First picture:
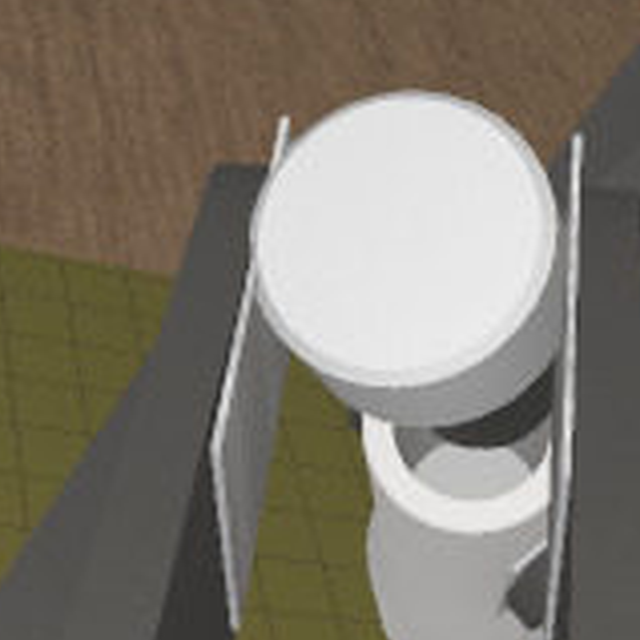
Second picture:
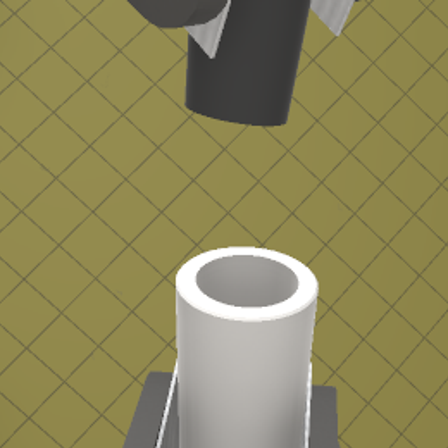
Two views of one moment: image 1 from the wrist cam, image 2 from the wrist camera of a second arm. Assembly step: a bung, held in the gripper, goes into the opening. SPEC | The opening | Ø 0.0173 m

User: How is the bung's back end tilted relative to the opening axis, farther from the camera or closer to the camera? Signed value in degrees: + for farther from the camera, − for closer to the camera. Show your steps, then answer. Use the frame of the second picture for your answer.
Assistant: If it were straight, the bung would be seen about 71° from end-on
It's seen about 80° from end-on
Its back end leans 80 - 71 = 9° farther from the camera, so its tip points closer to the camera
So: 9
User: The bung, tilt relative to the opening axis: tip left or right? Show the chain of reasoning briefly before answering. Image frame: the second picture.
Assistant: Tip at (236, 112)
10 mm back along its center line: (245, 37)
If it were straight, that would be at (238, 38)
The difference has a component of 7.2 px right
At about 7.27 px/mm, that's 7.2 / 7.27 = 1.0 mm
Its back end leans asin(1.0 / 10) = 6° that way, so its tip points left
So: Left
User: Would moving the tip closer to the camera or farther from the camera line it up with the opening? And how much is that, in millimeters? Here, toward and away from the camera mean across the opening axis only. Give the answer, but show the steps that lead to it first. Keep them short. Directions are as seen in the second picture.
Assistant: The second picture: tip at (236, 112), opening at (247, 279)
The first picture: tip at (484, 371), opening at (472, 422)
Let g be the gap along the axis, d the offset away from the second picture's camera, and s the offset to the right in the second picture
s ≈ -2.7 mm
In the second picture it looks 23.8 mm out along the axis: 0.87 g + 0.5 d + 0.01 s = 23.8
In the first picture it looks 4.8 mm out along the axis: 0.28 g - 0.69 d + 0.67 s = 4.8
Solving: g = 26.7 mm, d = 1.2 mm
So: 1.2 mm closer
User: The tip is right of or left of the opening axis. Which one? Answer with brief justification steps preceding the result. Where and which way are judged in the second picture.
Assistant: Tip at (236, 112), opening at (247, 279)
Gap along the axis ≈ 26.8 mm
Pushed straight in, it lands at (231, 275)
Its miss has a component of 15.9 px left
Scale that way ≈ 5.97 px/mm
Offset = 15.9 / 5.97 = 2.7 mm
So: Left
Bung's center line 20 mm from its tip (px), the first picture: (444, 306)
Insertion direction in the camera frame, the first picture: [-0.01, 0.37, 0.93]
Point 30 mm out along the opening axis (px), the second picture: (255, 94)
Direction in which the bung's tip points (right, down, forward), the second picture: [-0.16, 0.84, 0.52]
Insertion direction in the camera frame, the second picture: [-0.07, 0.76, 0.65]
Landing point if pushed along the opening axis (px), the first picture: (482, 447)
